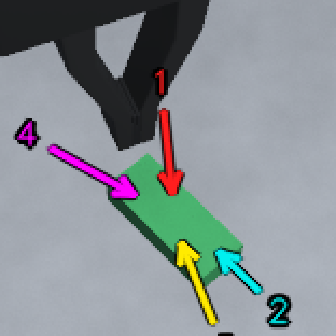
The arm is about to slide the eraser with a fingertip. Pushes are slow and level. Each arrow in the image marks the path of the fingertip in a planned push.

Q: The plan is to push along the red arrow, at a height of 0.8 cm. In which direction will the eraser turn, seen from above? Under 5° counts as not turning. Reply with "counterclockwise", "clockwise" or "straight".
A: counterclockwise
